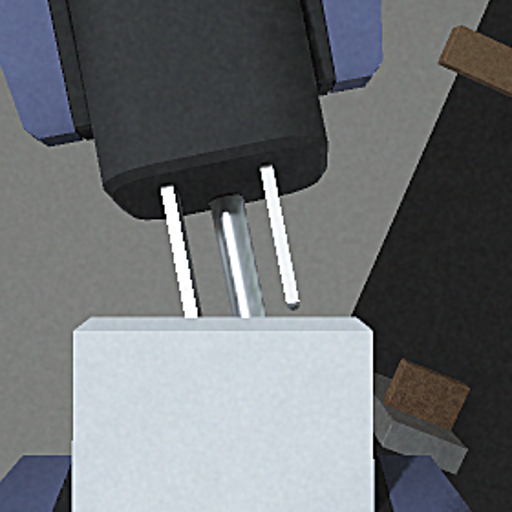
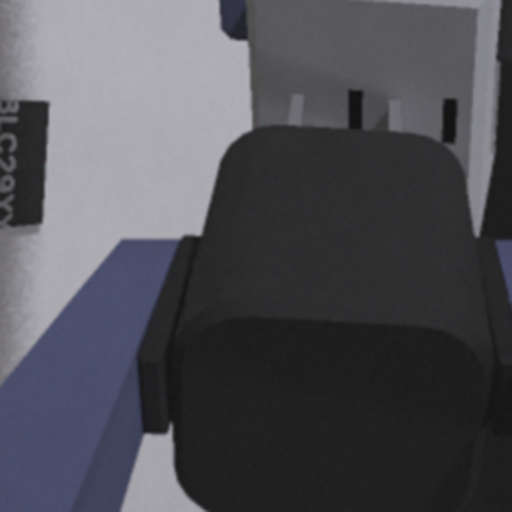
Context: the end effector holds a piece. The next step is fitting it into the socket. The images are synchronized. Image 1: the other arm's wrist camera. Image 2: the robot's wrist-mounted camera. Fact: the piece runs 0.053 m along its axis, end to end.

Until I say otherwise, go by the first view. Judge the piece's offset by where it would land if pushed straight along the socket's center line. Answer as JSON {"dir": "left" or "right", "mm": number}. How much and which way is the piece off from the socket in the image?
{"dir": "right", "mm": 7.8}
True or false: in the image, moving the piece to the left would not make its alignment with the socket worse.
True
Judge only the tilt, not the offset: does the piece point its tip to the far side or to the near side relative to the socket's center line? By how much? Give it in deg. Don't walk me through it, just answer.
Near side, 1°
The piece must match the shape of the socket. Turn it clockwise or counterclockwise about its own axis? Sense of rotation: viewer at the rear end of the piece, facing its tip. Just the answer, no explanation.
Counterclockwise
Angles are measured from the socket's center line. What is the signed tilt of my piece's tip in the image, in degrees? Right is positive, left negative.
11°
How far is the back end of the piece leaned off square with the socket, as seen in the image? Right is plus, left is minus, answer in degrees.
-11°
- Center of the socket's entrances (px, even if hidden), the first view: (188, 332)
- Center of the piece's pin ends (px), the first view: (247, 321)
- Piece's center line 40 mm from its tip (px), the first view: (191, 31)
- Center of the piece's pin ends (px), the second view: (342, 150)
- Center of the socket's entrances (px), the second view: (401, 150)
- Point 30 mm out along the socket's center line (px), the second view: (357, 276)
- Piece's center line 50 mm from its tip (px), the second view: (330, 406)
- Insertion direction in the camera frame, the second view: [0.19, -0.45, 0.87]
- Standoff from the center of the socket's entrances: 1.5 mm
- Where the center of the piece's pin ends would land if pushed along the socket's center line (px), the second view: (345, 145)
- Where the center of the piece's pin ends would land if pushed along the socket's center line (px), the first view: (247, 332)
